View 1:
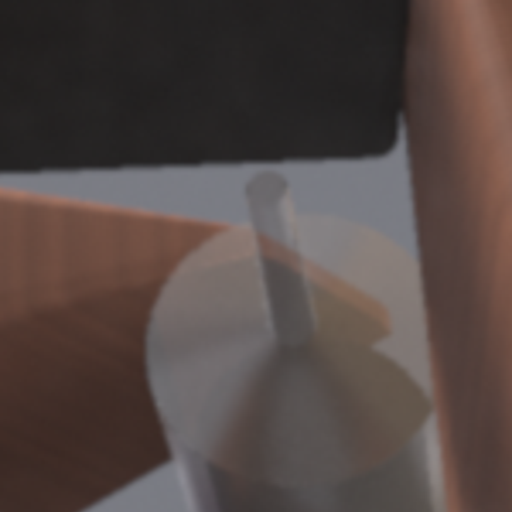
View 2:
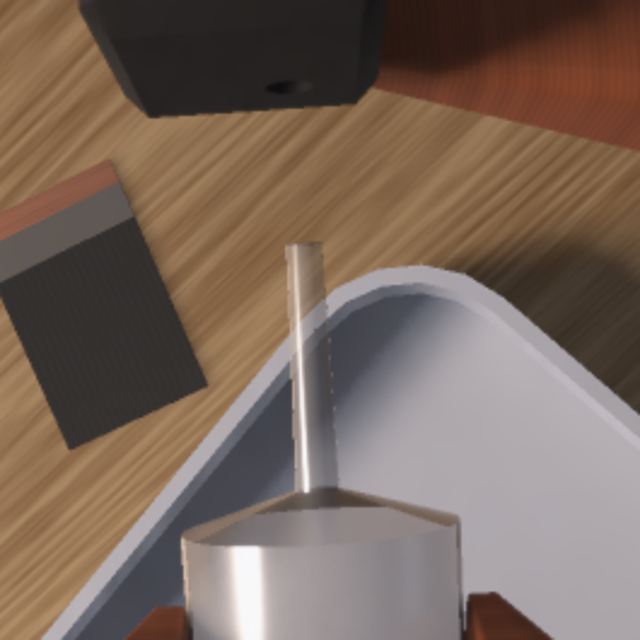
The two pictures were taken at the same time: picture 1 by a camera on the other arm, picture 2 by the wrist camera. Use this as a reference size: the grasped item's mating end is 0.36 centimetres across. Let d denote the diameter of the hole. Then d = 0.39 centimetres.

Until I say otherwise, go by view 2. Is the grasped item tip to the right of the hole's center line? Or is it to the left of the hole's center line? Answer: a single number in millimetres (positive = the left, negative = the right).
-0.6
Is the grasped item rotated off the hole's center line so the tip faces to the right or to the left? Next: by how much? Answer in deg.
1° left
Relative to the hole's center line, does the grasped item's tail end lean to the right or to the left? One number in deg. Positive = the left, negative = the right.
-1
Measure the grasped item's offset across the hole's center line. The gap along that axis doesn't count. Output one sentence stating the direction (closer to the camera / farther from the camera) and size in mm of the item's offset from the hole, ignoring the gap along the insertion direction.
The item is 0.9 mm farther from the camera.
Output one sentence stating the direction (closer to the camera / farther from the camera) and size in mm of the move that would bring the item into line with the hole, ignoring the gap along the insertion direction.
Move it 0.9 mm closer to the camera.
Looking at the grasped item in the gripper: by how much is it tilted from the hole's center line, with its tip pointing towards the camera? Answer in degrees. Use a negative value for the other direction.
6
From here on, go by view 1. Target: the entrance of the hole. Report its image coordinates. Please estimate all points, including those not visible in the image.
[251, 85]
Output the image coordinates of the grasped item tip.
[266, 188]
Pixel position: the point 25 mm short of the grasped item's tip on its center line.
[299, 359]
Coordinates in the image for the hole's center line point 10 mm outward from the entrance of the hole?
[252, 167]
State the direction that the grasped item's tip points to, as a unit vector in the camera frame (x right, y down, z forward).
[-0.19, -0.64, -0.75]
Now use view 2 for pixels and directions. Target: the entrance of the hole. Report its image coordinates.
[289, 87]
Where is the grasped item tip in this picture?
[304, 244]
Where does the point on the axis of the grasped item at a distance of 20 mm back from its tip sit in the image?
[318, 496]
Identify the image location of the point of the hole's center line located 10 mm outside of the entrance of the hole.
[295, 220]
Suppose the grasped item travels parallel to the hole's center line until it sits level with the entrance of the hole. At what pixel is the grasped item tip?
[297, 89]
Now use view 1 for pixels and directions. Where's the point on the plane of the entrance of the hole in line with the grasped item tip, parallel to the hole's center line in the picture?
[266, 92]
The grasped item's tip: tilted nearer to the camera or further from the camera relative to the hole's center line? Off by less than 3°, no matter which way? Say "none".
none
